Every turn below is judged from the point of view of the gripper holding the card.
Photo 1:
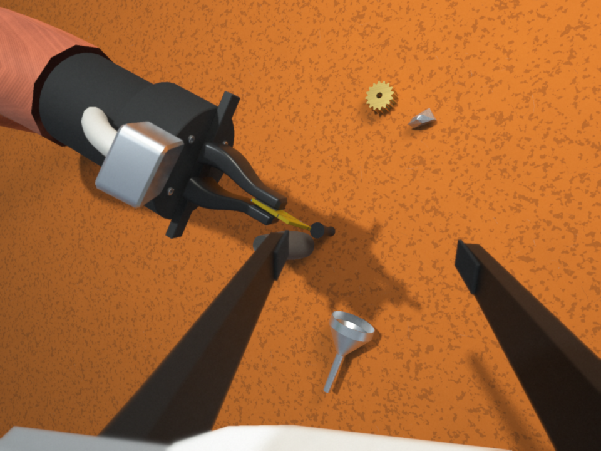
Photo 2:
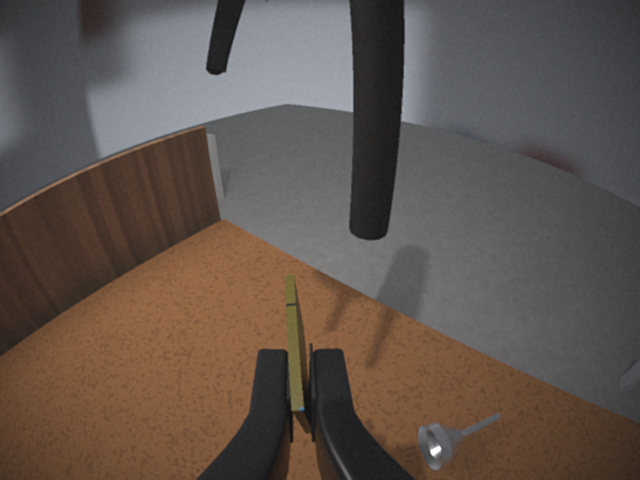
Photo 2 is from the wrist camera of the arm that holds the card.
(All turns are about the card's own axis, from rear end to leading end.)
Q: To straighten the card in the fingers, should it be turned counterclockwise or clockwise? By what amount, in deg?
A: 6° clockwise
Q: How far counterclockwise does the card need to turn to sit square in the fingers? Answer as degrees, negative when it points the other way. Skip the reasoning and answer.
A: -6
